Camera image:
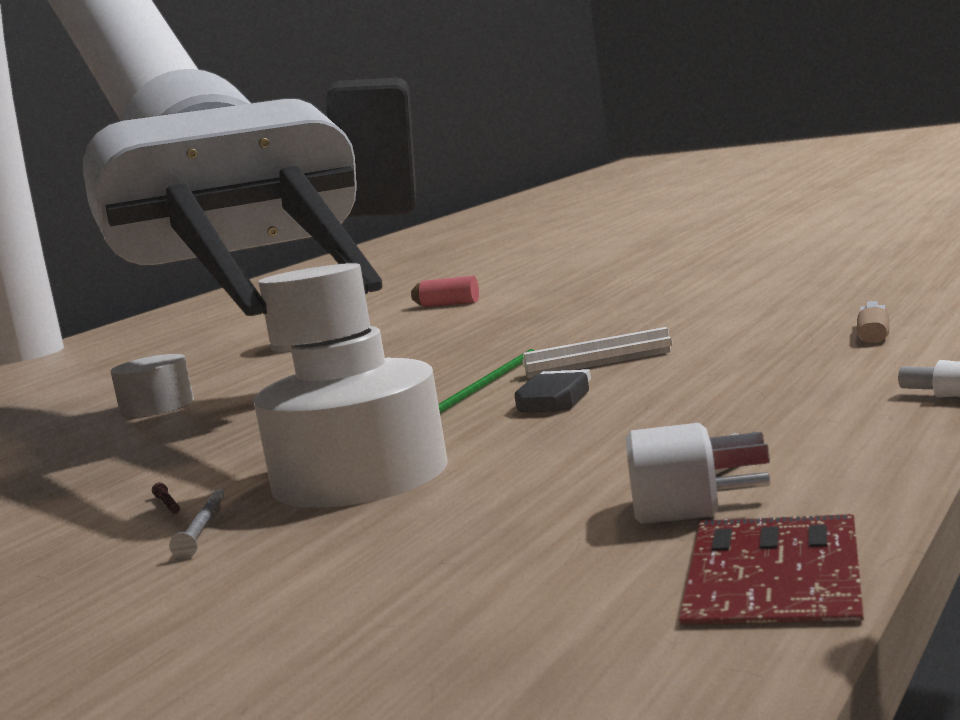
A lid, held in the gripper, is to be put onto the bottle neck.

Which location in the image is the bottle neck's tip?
[334, 336]

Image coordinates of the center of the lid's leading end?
[320, 334]

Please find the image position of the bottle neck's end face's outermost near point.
[336, 344]

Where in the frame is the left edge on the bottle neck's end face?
[291, 343]

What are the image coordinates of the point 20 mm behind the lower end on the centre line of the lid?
[311, 284]

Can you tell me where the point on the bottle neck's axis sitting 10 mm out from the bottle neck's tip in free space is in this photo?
[330, 311]

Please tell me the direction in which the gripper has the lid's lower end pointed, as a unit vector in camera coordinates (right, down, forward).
[0.15, 0.97, 0.19]

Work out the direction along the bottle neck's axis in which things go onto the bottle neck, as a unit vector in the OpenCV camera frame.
[0.15, 0.96, 0.23]

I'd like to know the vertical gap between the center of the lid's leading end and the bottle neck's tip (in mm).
1.3 mm

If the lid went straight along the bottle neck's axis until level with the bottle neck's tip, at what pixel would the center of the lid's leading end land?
[320, 337]

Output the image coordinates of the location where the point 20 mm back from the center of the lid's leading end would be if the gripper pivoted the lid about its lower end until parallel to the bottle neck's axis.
[311, 285]

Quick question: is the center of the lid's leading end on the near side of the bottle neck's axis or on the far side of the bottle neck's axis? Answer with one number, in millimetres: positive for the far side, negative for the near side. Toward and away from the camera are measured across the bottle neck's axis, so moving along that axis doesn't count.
2.6

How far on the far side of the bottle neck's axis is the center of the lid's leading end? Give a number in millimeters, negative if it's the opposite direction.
2.6

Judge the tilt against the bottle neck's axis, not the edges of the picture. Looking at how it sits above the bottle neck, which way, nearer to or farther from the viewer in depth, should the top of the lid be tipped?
Toward the viewer
